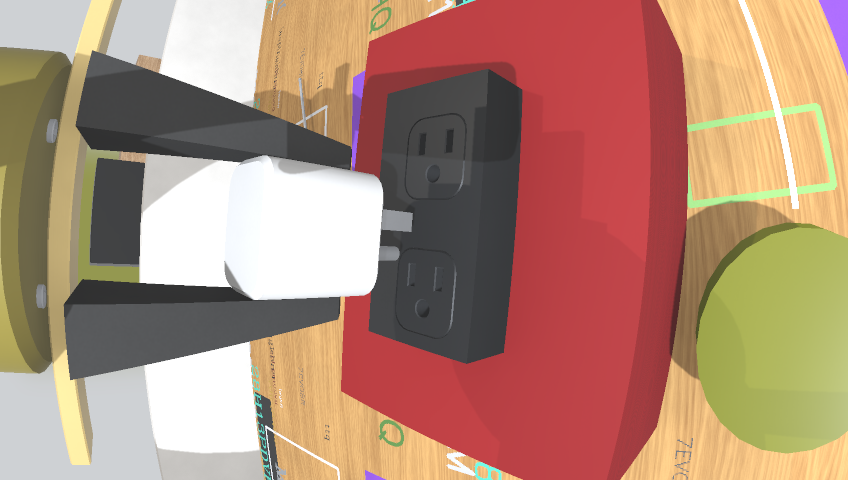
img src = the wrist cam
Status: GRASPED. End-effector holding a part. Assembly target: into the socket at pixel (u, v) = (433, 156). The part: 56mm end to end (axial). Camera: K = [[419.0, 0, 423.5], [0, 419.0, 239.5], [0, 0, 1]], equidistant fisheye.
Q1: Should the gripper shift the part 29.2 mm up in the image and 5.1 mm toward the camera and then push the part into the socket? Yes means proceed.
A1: Yes. It's already straight, so go ahead.

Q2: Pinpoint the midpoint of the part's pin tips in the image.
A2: (397, 236)

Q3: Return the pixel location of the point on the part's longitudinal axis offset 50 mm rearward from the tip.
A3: (262, 227)

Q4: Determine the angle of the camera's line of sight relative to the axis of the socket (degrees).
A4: 44°

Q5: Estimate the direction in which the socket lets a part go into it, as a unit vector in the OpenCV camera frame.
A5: [0.69, 0.04, 0.72]

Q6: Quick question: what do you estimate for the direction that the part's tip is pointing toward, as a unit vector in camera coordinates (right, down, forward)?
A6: [0.69, 0.04, 0.72]

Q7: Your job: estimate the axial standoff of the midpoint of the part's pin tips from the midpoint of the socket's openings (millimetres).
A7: 6.1 mm

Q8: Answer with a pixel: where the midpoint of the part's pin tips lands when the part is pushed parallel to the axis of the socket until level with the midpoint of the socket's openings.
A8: (409, 237)

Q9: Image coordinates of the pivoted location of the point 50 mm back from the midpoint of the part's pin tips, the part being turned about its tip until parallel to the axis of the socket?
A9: (262, 227)
